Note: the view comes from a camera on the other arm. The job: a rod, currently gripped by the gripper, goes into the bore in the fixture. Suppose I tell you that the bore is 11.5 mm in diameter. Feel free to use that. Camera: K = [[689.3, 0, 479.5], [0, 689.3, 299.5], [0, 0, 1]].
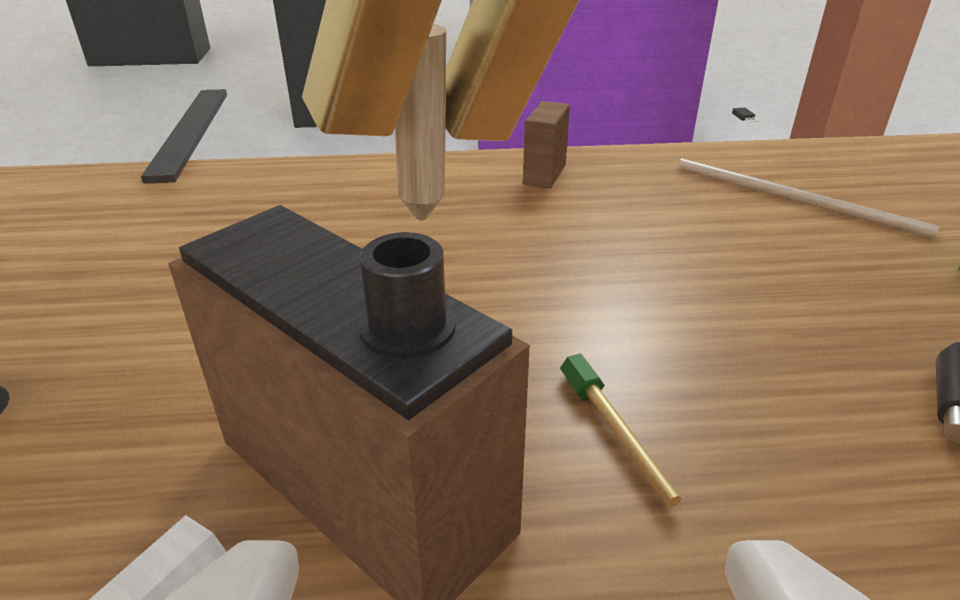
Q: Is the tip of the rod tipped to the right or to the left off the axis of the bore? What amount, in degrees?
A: left, 2.3°

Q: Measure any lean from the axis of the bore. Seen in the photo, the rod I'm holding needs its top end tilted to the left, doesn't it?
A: Yes

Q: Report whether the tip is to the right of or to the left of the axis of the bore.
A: right

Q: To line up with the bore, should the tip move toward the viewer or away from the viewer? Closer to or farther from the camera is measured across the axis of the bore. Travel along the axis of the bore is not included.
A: toward

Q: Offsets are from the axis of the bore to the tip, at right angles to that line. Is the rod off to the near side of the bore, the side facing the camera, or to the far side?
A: far
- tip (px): (421, 218)
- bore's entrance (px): (401, 252)
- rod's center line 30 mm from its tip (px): (419, 69)
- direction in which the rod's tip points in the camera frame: [-0.04, 0.81, 0.58]
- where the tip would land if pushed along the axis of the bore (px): (422, 235)
